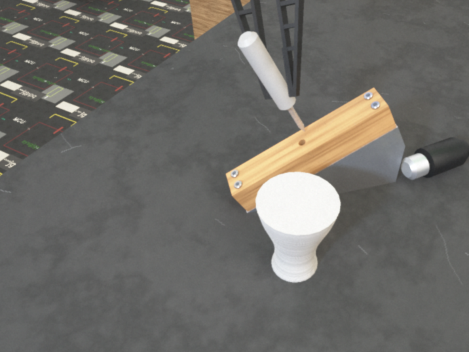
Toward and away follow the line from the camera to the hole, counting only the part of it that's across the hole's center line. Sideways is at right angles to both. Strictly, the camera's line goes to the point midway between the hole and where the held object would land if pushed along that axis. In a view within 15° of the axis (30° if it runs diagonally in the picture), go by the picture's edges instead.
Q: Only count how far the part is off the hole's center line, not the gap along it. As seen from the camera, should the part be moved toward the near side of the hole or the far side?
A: near
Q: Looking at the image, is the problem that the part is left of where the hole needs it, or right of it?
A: It's right of it.
